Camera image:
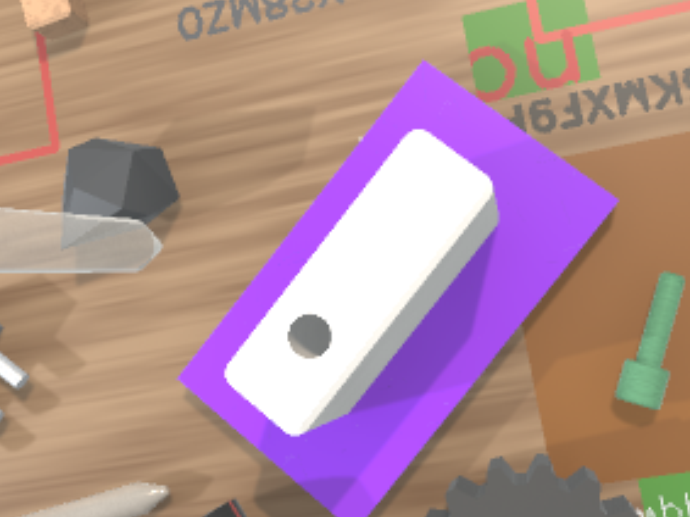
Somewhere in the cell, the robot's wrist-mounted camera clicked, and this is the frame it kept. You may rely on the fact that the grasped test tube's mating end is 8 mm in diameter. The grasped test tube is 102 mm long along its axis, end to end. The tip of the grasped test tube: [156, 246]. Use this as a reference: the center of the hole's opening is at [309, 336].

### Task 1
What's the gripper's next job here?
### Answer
Swing the grasped test tube's tail end 11.6 degrees right and 3.2 degrees up in the image, pivoting on its leading end. Shift the grasped test tube 15.7 mm right and 14.0 mm down in the image. Then guide it straight in.
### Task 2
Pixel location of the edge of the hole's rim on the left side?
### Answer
[287, 336]
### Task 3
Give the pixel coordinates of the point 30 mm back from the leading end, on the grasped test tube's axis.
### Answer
[34, 241]
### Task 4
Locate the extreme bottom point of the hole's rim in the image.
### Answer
[309, 358]
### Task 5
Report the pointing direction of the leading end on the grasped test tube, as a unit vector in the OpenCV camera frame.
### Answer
[0.41, 0.03, 0.91]
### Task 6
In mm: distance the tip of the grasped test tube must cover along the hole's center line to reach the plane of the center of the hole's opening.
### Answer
Unclear from nearly end-on: about 29 to 50 mm. A look from the side would settle it.
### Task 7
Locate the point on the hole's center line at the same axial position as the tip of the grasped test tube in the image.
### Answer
[253, 336]
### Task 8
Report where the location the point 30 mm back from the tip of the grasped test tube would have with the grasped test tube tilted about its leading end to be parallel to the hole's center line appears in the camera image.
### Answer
[76, 227]
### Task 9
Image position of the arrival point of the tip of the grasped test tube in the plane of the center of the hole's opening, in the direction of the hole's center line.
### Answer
[231, 264]
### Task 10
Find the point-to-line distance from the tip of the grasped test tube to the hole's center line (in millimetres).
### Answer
21.0 mm
